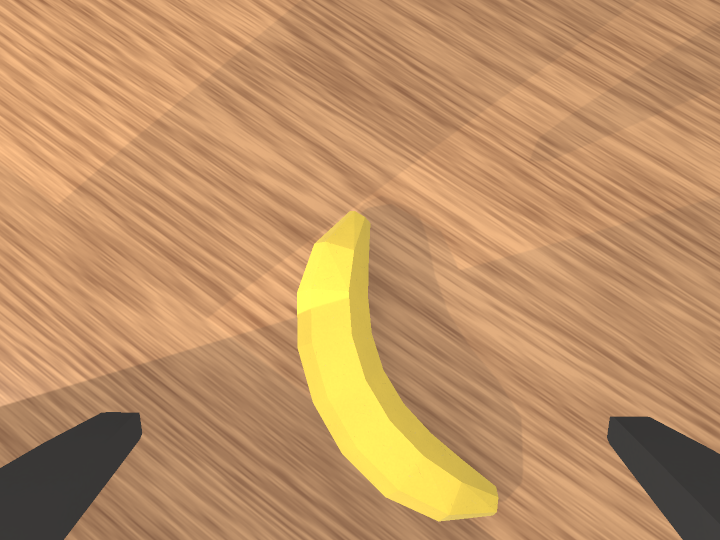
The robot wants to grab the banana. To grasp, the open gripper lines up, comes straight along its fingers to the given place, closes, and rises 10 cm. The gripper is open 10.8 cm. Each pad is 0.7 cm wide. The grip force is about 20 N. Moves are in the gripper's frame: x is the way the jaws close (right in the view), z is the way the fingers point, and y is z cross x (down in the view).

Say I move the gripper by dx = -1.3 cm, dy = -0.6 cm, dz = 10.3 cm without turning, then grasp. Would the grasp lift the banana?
Yes

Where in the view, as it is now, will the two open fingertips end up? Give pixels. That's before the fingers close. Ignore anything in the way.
[221, 280] and [463, 280]
